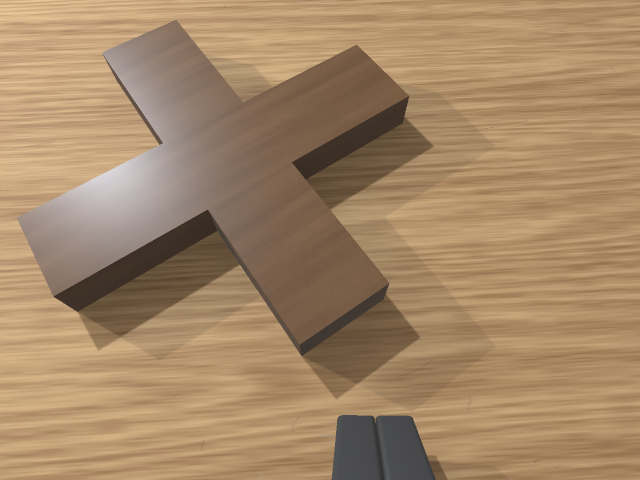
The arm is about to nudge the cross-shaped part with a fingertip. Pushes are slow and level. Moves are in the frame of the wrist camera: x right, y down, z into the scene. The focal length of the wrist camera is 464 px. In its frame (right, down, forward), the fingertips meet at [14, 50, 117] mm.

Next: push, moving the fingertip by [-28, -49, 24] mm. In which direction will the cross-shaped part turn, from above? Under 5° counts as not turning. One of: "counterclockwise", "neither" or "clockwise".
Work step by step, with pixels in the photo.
The push goes from [374, 436] to [272, 241].
In the photo, it goes mostly up.
The center of mass is at [230, 165].
The push's line passes through the center of mass.
Pushing up, through the center of mass, slides it with almost no turn.
Answer: neither

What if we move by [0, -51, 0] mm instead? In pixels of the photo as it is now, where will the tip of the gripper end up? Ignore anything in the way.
[374, 235]
